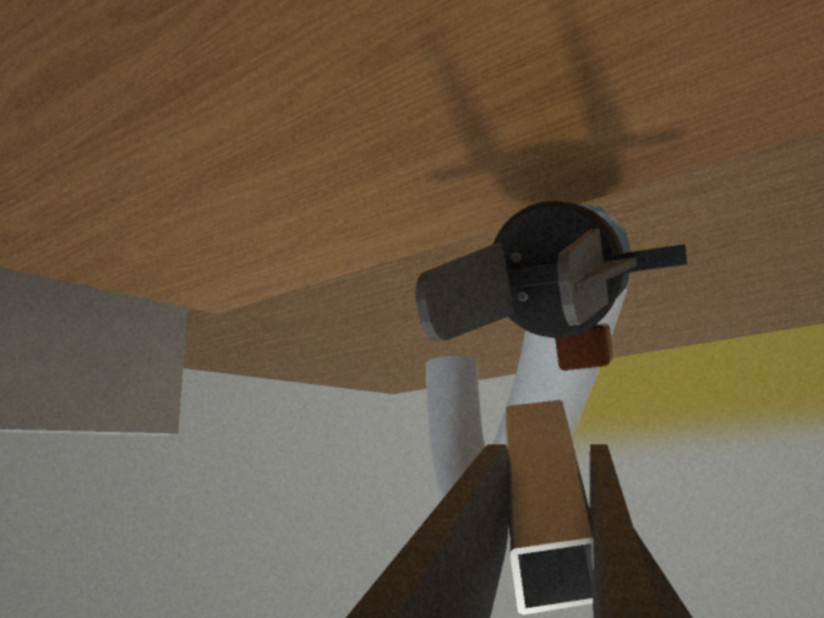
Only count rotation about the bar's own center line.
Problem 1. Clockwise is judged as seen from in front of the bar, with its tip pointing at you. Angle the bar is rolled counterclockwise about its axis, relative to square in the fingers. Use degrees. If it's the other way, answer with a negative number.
-3.6
